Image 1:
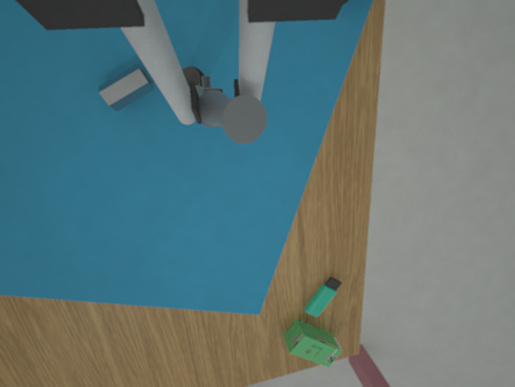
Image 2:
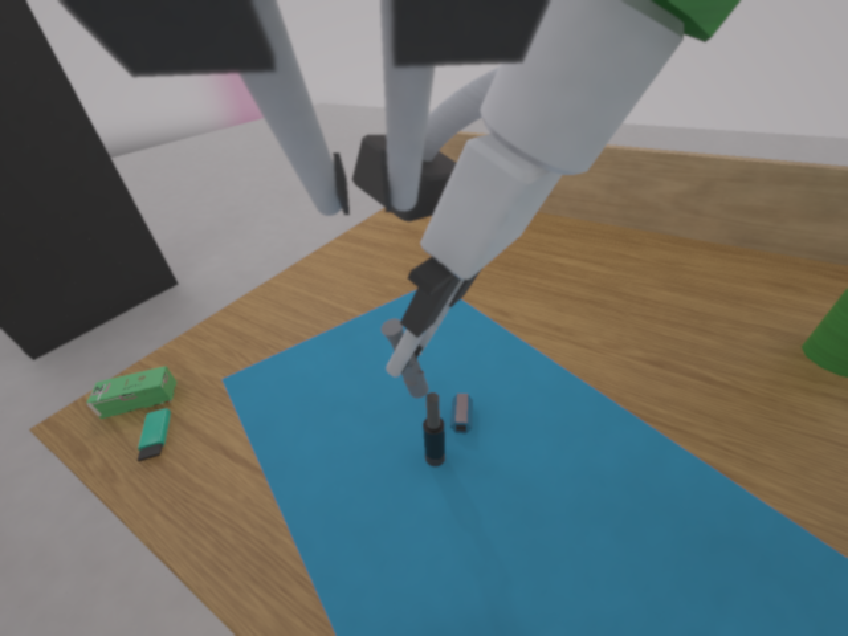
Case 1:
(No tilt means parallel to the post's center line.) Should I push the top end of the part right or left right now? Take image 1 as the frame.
Left

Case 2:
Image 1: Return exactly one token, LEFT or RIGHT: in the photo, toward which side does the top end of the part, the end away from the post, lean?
RIGHT

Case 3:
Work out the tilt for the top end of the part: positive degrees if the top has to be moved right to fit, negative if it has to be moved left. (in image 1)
-12°

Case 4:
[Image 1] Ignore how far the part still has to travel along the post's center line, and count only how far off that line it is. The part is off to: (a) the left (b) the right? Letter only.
b

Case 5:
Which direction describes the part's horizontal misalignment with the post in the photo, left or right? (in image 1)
Right

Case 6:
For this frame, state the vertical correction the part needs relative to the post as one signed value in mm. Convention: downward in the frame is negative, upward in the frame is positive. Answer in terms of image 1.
+11.6 mm

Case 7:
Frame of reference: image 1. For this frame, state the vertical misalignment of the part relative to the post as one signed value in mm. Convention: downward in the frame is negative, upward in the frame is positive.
-11.6 mm

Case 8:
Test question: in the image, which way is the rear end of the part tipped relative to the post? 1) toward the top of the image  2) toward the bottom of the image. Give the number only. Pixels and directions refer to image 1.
2

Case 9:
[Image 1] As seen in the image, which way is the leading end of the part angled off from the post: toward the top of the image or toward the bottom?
top

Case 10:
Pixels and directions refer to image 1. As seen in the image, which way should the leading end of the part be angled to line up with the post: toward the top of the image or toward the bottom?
bottom
